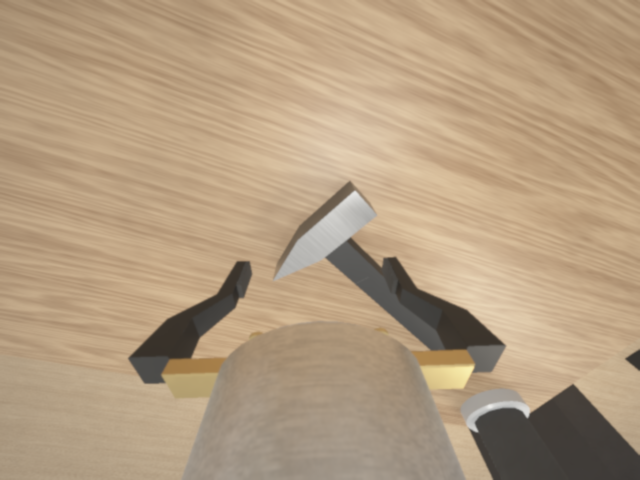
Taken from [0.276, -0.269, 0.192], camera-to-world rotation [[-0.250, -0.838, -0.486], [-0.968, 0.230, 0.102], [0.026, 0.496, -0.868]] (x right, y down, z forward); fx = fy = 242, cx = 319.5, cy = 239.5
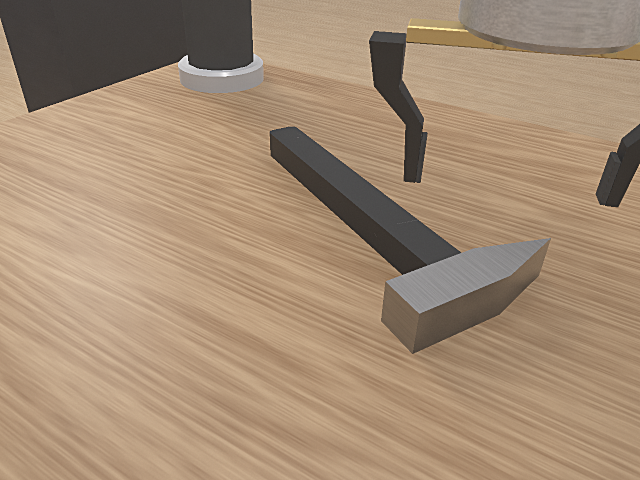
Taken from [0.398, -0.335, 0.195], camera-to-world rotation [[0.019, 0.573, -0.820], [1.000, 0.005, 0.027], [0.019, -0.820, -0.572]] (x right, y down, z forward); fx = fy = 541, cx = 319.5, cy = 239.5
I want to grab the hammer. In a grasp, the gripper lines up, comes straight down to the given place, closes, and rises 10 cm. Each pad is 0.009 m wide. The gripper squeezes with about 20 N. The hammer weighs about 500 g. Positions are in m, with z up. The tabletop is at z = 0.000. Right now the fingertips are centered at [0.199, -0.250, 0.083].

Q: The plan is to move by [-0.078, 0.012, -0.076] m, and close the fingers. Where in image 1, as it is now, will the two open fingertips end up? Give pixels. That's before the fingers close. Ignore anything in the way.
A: [287, 286] and [360, 284]

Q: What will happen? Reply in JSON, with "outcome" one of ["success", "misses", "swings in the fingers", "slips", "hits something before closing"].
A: {"outcome": "hits something before closing"}
